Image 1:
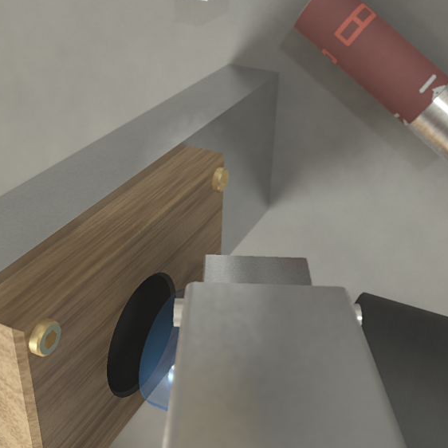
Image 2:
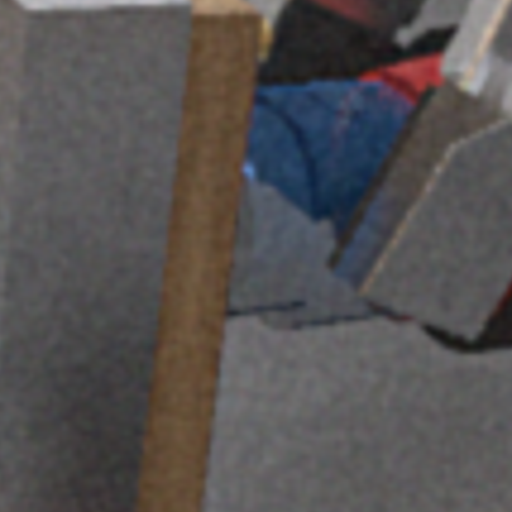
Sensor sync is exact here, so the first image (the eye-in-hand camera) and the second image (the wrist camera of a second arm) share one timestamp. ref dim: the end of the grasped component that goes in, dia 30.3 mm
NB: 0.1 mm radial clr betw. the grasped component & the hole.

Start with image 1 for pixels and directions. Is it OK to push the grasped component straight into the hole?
Yes. It's lined up and straight, so slide it straight in.
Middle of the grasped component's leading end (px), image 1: [170, 343]
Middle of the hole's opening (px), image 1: [144, 334]
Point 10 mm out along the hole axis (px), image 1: [178, 346]
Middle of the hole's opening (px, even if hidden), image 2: [161, 220]
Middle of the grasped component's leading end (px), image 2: [208, 215]
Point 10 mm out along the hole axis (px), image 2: [223, 213]
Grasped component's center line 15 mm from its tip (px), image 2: [298, 205]
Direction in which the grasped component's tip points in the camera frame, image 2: [-0.84, 0.04, -0.55]
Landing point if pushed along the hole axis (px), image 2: [161, 220]
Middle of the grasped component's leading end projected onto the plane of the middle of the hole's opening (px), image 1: [144, 334]
